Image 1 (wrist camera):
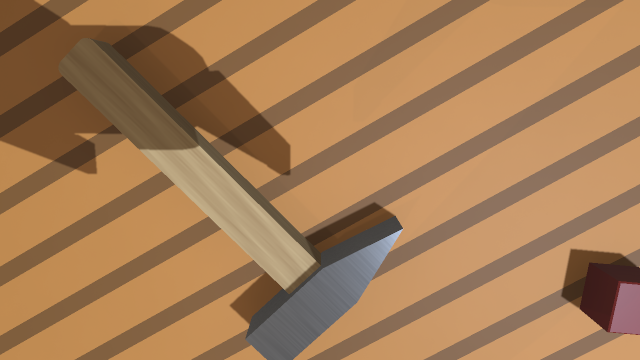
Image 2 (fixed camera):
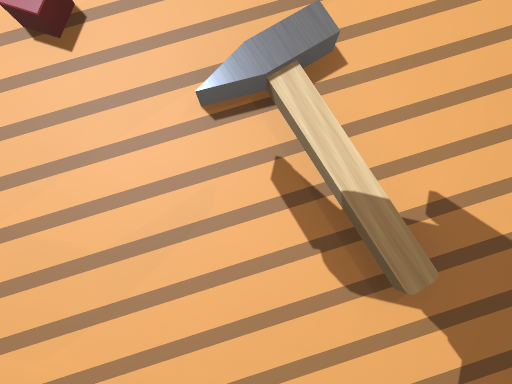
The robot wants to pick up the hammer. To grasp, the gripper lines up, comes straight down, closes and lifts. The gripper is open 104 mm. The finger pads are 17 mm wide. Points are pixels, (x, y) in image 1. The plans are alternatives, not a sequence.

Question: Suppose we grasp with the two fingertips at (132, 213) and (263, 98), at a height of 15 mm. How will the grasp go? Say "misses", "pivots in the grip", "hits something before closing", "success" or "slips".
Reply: pivots in the grip

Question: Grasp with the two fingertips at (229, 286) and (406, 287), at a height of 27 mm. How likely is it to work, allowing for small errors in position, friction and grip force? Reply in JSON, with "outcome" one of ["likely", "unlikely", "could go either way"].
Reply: {"outcome": "could go either way"}
